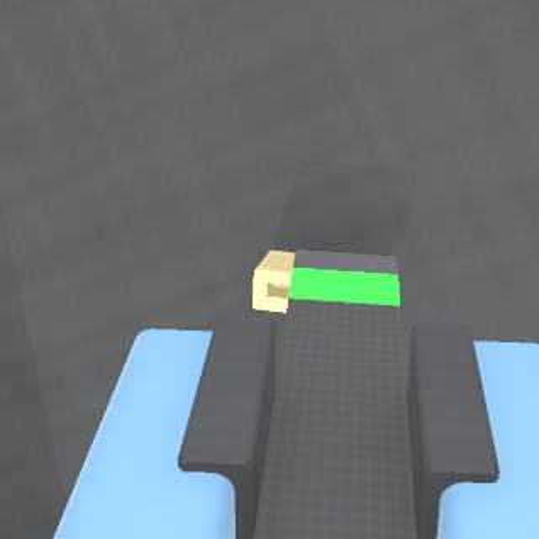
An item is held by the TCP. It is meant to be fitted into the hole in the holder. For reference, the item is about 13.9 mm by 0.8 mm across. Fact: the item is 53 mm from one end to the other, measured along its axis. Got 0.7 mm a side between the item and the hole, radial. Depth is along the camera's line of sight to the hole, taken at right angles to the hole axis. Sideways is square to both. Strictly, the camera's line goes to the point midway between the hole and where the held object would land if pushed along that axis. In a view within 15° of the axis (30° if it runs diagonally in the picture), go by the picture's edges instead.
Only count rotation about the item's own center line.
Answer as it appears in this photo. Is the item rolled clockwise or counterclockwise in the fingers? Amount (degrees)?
clockwise, 2°
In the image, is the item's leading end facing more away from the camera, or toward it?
away
